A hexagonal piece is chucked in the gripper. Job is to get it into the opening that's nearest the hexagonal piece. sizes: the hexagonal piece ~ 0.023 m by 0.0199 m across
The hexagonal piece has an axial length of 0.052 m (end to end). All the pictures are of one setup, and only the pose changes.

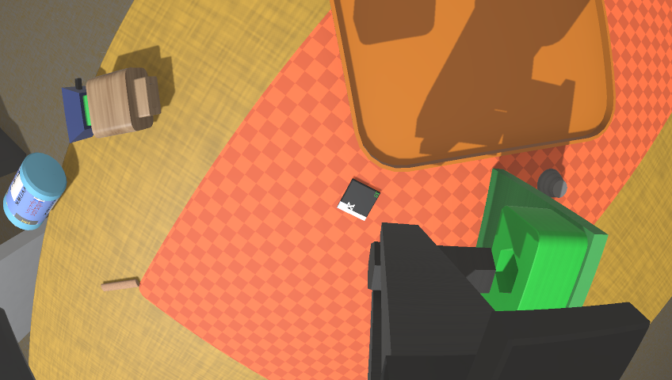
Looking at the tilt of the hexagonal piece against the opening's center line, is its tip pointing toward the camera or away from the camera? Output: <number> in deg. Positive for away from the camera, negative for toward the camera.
0
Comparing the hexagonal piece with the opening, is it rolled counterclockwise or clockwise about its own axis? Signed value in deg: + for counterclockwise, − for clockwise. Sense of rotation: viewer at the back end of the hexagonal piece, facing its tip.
0
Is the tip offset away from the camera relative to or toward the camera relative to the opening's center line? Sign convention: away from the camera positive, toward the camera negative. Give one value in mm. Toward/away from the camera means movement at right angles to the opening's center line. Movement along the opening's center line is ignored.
0.0
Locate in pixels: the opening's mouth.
(506, 271)
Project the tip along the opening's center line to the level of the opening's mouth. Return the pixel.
(506, 271)
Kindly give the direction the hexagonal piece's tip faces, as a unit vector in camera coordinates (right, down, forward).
[1.00, 0.08, 0.01]
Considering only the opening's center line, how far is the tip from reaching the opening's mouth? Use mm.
11.2 mm

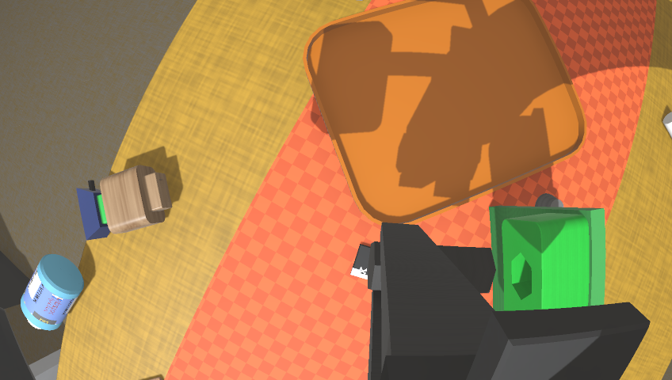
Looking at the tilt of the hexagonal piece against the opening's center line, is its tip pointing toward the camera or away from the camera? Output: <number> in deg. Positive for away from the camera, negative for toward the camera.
+4
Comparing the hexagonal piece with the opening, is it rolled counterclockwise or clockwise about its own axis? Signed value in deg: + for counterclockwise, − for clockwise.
-18
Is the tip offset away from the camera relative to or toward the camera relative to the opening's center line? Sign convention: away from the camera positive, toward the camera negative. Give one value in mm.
-1.8
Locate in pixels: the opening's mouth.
(521, 276)
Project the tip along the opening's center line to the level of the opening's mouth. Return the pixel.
(521, 264)
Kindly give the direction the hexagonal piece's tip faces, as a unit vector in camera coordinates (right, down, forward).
[1.00, 0.08, 0.01]
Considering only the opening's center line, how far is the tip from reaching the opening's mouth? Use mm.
19.2 mm

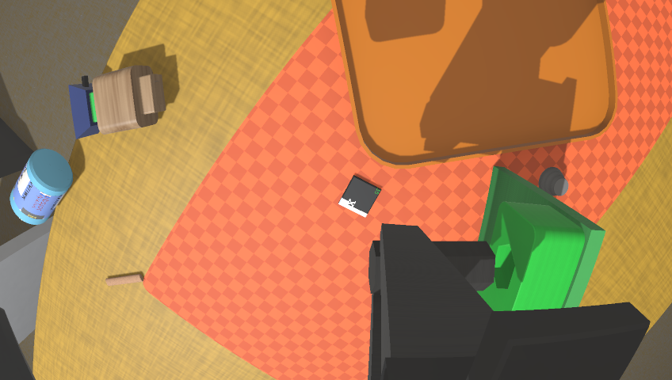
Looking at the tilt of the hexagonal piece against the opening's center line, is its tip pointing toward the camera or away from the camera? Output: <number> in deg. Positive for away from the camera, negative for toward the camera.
+2
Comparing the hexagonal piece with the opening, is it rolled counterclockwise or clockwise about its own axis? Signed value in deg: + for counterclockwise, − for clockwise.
+21
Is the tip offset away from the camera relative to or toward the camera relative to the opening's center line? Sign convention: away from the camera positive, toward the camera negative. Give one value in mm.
+0.1
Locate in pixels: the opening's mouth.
(503, 266)
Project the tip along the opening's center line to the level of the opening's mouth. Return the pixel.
(503, 266)
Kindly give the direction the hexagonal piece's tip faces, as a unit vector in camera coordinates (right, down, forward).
[1.00, 0.04, 0.03]
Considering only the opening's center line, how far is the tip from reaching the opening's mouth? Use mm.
9.5 mm

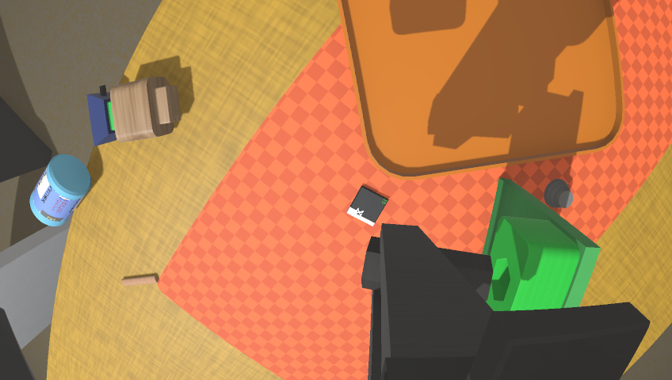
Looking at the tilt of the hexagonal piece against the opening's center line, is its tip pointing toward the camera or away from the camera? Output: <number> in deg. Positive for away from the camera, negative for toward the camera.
-8
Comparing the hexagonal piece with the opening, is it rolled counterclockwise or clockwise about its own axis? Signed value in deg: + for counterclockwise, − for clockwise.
+20
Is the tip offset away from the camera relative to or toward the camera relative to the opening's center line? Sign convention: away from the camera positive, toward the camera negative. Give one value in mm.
-14.8
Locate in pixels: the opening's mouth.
(500, 279)
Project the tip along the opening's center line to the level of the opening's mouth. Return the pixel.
(513, 283)
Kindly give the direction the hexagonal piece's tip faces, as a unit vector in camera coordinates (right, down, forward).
[0.96, 0.16, -0.21]
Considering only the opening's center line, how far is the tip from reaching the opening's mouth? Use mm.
13.6 mm

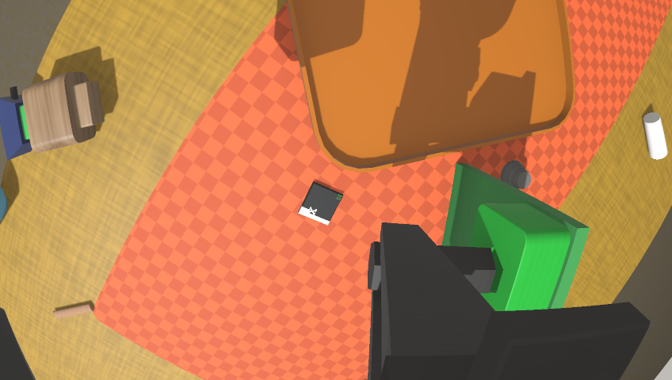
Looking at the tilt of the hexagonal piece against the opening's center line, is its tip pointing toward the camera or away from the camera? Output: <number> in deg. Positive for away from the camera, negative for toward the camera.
-8
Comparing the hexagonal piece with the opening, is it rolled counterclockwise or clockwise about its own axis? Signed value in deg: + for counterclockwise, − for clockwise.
0
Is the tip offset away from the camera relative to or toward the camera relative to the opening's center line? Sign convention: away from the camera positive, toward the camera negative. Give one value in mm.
0.0
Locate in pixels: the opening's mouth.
(488, 270)
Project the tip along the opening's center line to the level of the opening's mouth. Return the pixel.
(488, 270)
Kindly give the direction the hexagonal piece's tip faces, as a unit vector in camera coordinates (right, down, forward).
[1.00, 0.08, 0.01]
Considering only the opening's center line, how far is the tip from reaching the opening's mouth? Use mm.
1.9 mm

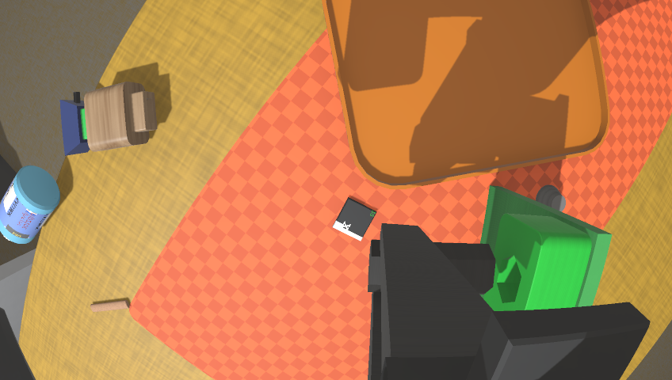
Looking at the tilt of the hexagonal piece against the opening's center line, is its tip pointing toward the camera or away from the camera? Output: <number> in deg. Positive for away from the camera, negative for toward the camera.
-5
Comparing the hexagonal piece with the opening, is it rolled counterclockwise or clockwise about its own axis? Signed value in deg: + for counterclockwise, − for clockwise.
+12
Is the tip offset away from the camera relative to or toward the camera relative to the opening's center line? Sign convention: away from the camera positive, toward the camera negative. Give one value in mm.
+3.0
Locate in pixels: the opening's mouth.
(508, 279)
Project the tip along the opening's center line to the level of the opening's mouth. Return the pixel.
(505, 269)
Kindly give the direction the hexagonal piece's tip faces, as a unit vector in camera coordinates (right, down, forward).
[1.00, 0.05, -0.07]
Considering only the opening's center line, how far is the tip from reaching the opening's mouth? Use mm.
9.9 mm

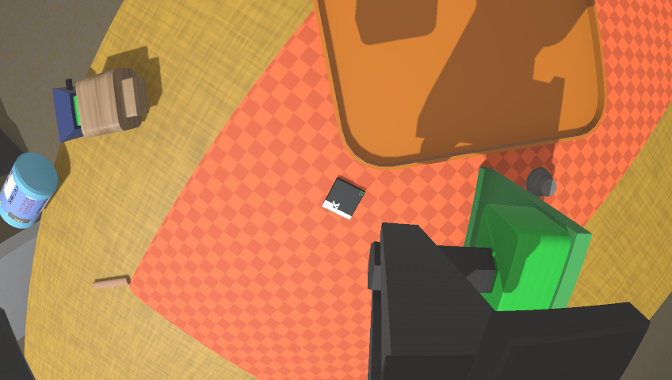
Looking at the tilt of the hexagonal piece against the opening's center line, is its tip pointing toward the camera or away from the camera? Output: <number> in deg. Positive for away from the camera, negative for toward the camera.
0
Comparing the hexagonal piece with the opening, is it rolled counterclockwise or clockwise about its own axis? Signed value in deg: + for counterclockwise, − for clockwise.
0
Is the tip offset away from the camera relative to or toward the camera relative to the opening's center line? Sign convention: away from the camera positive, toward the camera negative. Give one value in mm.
0.0
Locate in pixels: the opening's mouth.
(486, 270)
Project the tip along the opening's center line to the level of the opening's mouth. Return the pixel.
(486, 270)
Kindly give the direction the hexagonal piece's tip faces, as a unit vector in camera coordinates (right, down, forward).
[1.00, 0.08, 0.01]
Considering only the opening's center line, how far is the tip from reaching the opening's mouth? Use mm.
1.1 mm

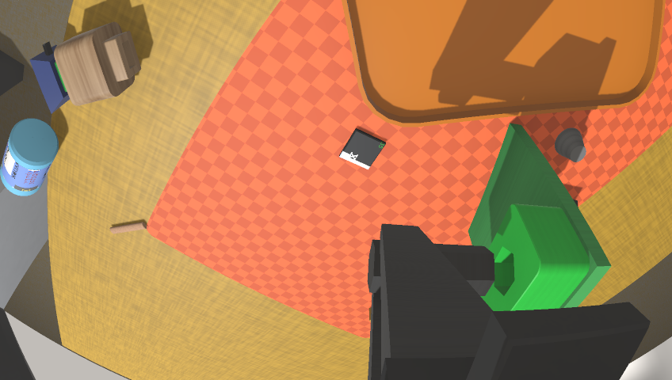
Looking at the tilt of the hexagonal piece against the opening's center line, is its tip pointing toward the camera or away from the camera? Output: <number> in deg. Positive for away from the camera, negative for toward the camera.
0
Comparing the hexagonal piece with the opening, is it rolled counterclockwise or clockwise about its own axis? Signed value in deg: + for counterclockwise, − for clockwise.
0
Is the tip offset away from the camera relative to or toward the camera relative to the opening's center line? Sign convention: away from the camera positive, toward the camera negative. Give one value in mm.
0.0
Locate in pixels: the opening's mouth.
(503, 271)
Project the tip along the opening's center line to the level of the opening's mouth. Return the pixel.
(503, 271)
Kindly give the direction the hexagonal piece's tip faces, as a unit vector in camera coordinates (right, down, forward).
[1.00, 0.08, 0.00]
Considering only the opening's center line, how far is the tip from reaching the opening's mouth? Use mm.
9.8 mm
